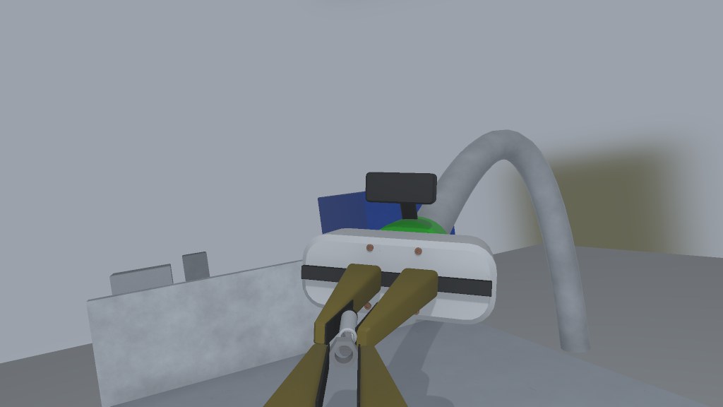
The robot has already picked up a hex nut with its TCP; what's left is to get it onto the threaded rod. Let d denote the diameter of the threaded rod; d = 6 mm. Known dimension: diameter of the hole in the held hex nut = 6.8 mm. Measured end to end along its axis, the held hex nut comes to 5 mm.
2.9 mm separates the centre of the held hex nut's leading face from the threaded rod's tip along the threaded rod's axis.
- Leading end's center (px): (343, 349)
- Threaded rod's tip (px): (346, 349)
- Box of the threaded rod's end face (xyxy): [339, 342, 353, 356]
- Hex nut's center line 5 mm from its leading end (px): (343, 354)
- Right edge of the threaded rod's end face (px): (354, 350)
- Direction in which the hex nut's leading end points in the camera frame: [-0.07, -0.05, 1.00]
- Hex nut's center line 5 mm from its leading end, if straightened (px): (342, 354)
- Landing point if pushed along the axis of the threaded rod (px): (343, 346)
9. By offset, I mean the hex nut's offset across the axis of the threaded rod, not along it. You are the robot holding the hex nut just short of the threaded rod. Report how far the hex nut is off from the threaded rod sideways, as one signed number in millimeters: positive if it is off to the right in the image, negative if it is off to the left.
-1.2 mm
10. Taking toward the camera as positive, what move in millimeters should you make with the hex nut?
-1.1 mm
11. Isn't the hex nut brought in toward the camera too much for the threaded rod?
Yes
